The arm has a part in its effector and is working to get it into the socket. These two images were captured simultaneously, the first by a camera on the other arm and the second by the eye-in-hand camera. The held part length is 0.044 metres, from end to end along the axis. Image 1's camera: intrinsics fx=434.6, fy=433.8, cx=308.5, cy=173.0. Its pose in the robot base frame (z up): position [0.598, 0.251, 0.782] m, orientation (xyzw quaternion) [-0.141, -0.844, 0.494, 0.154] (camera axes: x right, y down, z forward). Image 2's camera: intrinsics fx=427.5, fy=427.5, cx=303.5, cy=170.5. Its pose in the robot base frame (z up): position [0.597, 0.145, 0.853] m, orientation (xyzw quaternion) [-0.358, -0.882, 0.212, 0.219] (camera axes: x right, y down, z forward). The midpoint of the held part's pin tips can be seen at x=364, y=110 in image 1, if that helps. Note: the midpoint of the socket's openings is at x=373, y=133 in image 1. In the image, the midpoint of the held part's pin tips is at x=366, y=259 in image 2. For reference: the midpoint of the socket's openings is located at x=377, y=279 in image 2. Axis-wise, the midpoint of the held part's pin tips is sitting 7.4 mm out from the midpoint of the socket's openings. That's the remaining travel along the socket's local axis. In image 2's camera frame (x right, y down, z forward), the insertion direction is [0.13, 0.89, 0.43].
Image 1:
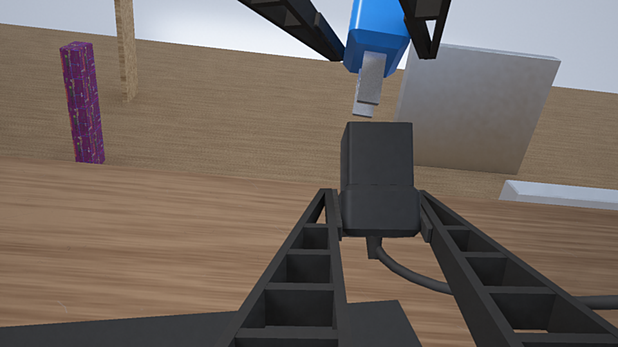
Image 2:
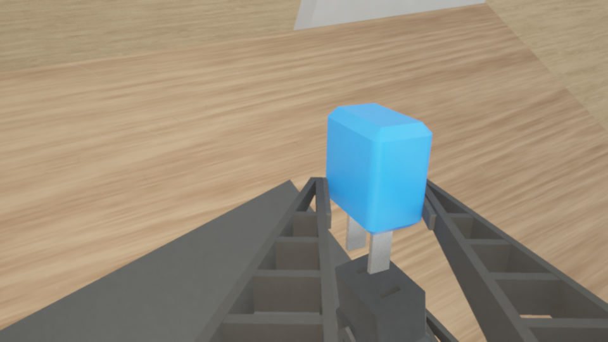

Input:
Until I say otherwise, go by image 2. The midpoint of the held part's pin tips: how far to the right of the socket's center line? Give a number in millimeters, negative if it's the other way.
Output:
-2.9
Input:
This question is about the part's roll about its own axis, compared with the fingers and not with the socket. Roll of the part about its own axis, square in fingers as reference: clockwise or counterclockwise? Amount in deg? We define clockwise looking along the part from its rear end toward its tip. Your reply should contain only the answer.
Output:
Counterclockwise, 24°
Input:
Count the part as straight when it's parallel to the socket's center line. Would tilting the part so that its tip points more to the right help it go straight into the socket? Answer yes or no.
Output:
yes
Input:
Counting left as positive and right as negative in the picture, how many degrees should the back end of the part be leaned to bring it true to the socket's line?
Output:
8°
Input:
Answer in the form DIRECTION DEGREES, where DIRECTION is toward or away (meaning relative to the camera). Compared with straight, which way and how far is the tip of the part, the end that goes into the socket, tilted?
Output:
toward 4
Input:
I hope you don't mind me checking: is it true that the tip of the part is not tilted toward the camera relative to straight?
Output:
No
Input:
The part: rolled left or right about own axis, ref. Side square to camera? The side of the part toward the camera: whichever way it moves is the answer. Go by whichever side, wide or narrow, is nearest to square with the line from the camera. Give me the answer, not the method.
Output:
Right
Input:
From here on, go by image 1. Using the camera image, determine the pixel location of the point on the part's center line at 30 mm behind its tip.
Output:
x=379, y=16
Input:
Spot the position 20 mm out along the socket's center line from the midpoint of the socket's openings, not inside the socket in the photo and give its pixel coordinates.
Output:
x=372, y=67
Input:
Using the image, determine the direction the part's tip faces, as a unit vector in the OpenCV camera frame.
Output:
[-0.17, 0.97, -0.15]
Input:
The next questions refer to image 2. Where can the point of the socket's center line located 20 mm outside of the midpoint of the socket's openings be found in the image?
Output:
x=373, y=224
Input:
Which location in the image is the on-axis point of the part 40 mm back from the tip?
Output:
x=376, y=129
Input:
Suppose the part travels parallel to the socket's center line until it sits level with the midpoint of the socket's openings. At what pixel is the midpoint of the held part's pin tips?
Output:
x=367, y=279
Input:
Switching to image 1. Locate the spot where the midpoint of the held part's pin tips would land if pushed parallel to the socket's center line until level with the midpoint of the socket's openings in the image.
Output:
x=364, y=135
